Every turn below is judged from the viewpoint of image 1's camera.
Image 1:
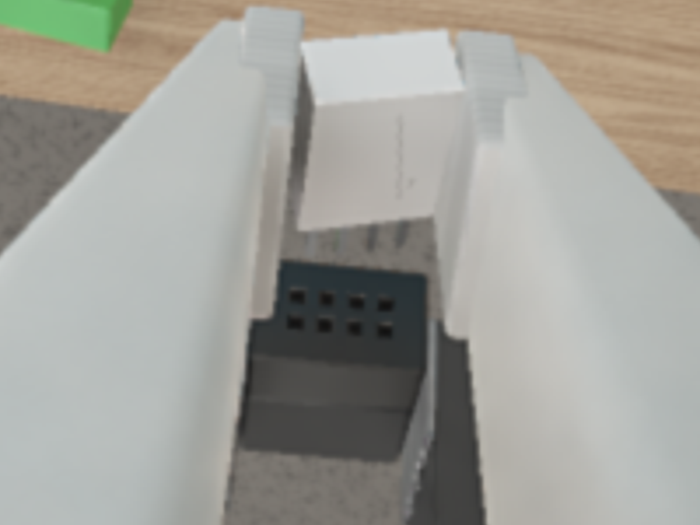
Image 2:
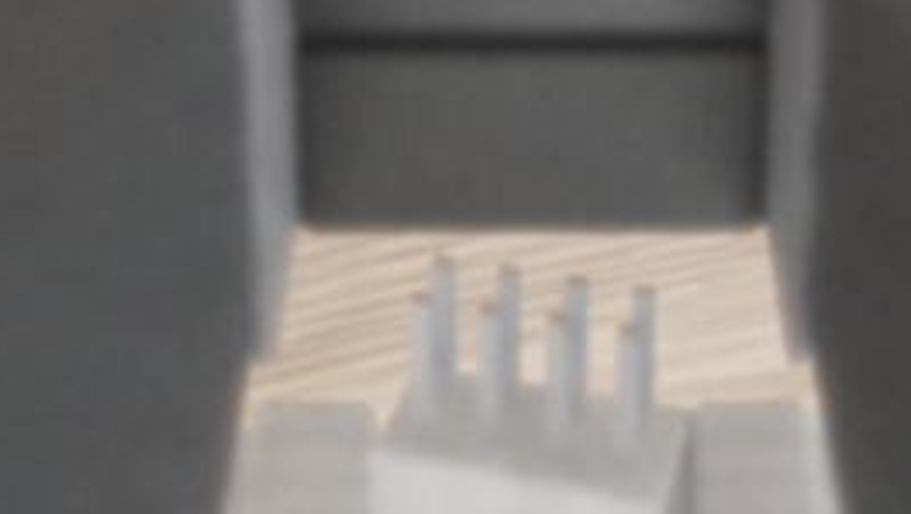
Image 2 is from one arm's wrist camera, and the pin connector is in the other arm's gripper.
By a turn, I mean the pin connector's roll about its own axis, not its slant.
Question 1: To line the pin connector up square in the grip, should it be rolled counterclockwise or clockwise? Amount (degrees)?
15° clockwise
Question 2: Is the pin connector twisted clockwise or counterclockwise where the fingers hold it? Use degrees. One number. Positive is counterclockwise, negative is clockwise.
+15
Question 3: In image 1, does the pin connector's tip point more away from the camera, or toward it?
Away
